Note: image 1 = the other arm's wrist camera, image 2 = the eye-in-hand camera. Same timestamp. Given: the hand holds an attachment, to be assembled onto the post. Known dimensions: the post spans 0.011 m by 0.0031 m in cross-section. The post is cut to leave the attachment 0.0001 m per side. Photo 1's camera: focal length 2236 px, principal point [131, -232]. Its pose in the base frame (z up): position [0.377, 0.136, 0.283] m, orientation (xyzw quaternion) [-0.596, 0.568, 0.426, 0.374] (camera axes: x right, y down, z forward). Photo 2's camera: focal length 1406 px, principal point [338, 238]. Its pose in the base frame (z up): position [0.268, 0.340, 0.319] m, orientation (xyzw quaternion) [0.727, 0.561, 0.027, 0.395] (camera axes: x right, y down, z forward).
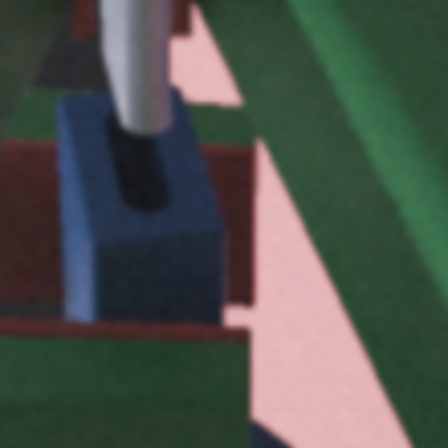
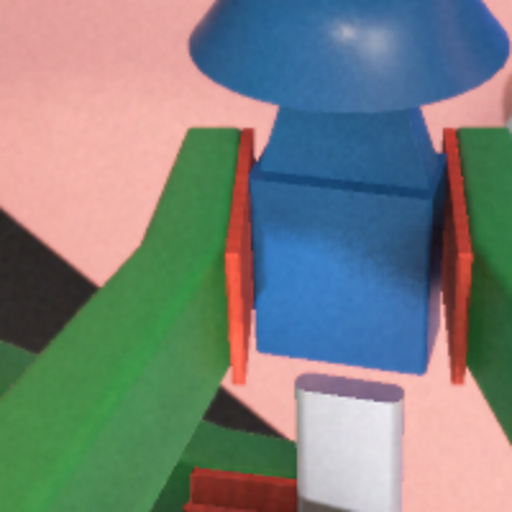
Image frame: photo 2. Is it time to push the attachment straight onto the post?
Yes. It's lined up and straight, so push it straight on.
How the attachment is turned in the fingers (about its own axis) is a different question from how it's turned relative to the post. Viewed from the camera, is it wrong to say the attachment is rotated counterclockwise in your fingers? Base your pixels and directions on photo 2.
Yes
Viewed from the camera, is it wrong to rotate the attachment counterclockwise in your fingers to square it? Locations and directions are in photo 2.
No
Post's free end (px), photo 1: [137, 83]
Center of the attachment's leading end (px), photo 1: [137, 159]
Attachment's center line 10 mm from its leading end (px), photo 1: [140, 283]
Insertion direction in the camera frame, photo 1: [-0.01, -0.90, -0.44]
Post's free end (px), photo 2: [349, 387]
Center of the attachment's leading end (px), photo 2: [348, 340]
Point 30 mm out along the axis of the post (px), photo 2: [349, 113]
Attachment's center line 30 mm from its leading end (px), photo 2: [349, 52]
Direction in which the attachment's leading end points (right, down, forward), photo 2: [0.00, 0.84, 0.54]
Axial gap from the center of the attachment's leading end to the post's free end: 6 mm
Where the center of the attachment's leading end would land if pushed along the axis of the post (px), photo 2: [348, 387]
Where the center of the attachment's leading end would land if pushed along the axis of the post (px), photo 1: [136, 83]
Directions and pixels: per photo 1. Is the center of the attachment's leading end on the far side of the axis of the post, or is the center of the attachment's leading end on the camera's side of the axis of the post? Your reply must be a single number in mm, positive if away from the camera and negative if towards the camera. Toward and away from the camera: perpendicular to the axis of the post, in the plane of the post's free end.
0
